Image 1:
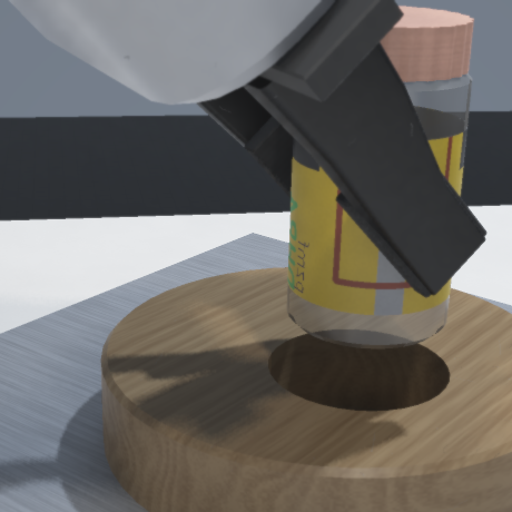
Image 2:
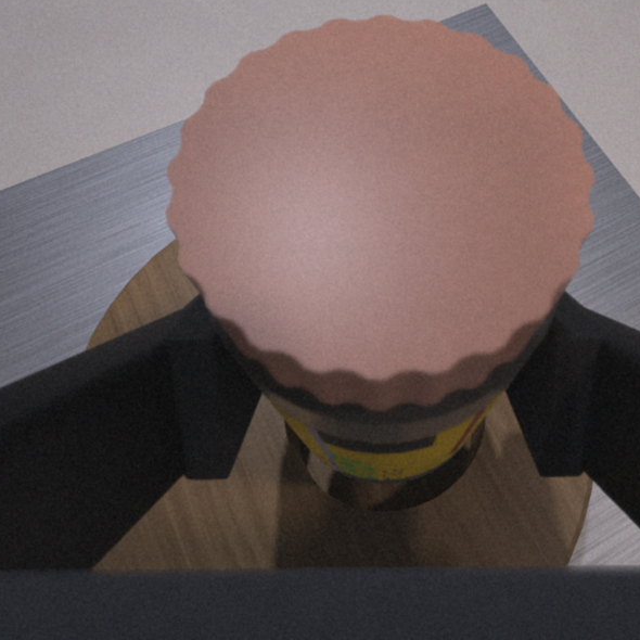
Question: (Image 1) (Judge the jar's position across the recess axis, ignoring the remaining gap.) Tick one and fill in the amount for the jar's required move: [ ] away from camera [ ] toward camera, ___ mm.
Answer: Toward camera, 1 mm
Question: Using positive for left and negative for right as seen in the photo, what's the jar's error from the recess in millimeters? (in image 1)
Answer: -1 mm
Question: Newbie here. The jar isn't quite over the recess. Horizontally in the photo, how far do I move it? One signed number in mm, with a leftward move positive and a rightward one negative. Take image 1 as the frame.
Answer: +1 mm
